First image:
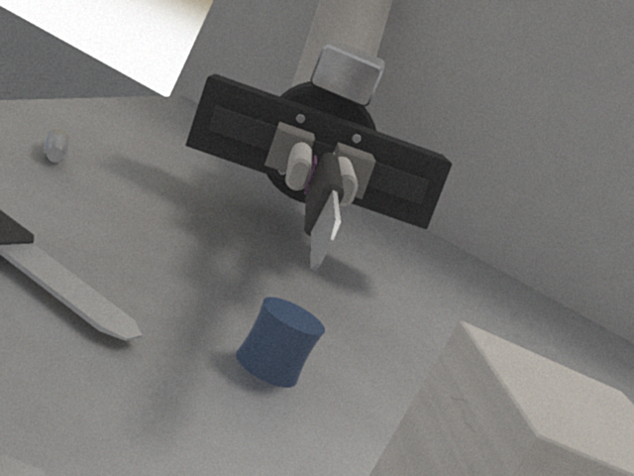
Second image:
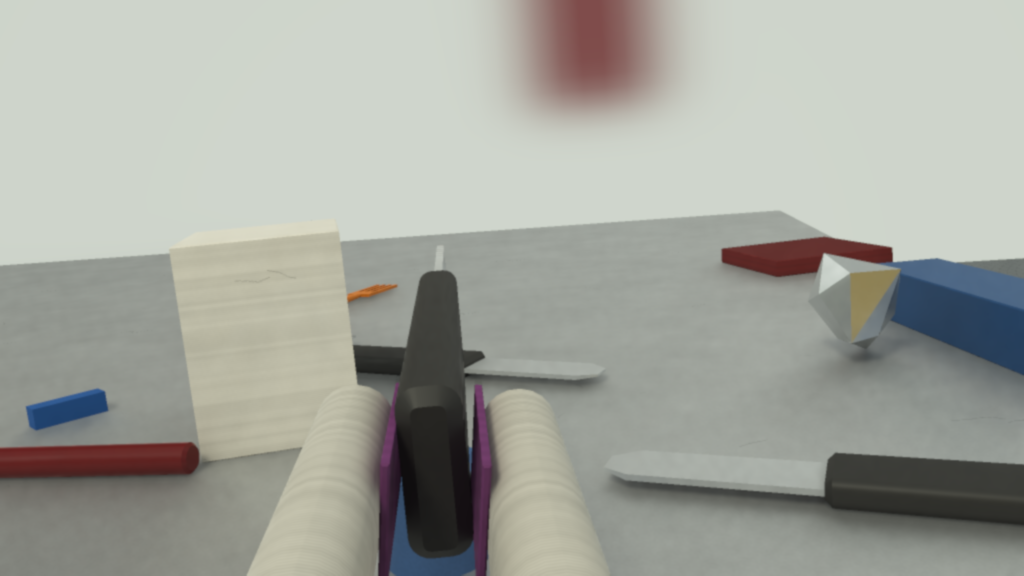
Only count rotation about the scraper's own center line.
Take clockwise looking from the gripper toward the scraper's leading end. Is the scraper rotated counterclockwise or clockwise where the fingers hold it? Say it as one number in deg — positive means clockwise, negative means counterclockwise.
-7

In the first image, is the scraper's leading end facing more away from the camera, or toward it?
Toward

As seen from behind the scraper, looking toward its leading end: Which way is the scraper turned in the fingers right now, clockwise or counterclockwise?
Counterclockwise

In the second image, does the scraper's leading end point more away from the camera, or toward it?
Away
